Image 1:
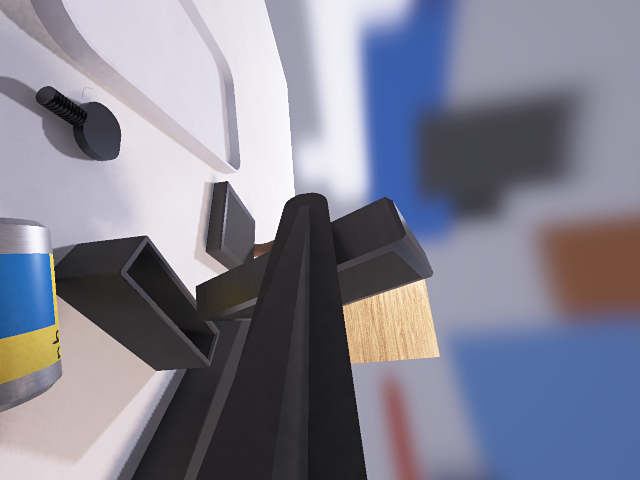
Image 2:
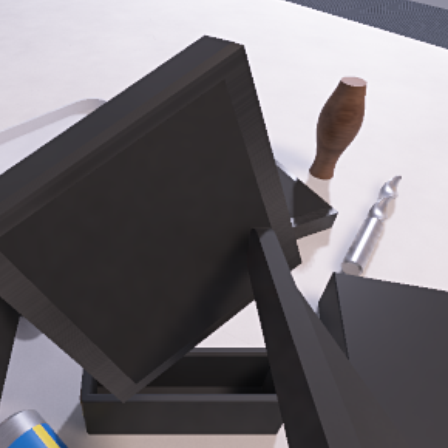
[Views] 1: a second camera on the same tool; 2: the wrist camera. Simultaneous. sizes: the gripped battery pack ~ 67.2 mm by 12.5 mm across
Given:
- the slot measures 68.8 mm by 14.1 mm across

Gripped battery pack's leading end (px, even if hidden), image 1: (257, 307)
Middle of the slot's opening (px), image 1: (183, 310)
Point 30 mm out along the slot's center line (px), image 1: (246, 303)
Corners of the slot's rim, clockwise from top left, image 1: (147, 245), (216, 334), (209, 358), (129, 272)
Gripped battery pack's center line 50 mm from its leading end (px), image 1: (355, 270)
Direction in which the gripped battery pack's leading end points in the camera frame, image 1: [-0.85, 0.38, 0.36]
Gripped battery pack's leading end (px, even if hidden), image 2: (205, 318)
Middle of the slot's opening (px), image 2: (185, 372)
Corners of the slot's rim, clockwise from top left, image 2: (93, 354), (275, 354), (285, 392), (89, 392)
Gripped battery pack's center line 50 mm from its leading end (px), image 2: (140, 211)
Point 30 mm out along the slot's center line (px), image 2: (192, 326)
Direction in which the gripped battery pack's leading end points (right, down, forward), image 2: [0.40, 0.67, 0.62]
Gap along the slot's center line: 34 mm
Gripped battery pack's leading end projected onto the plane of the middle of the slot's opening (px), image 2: (195, 373)
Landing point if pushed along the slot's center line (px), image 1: (186, 314)
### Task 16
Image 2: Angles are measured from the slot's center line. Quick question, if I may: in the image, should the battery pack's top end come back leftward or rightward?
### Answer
It should come back 23° rightward.
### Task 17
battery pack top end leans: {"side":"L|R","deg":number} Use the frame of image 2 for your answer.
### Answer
{"side":"L","deg":23}
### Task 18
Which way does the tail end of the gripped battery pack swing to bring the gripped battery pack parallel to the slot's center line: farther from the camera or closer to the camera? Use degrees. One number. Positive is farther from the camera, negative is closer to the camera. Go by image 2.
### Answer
8
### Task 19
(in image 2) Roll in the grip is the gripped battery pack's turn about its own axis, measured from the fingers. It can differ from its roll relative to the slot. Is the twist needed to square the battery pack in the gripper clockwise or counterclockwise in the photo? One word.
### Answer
clockwise
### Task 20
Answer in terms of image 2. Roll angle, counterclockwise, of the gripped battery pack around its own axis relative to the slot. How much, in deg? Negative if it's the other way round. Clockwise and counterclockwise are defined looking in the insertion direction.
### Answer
28
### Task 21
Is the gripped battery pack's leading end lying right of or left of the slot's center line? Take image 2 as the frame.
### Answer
Right
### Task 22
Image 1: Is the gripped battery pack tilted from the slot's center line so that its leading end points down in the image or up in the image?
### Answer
Down
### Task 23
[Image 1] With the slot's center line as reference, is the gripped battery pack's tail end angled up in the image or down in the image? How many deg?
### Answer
Up, 12°
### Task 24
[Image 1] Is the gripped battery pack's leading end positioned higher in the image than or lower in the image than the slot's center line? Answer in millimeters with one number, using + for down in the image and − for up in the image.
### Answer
2
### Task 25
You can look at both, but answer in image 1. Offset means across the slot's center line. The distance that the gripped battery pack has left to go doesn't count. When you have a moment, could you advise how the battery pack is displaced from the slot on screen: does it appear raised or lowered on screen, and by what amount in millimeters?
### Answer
Lowered, 2 mm
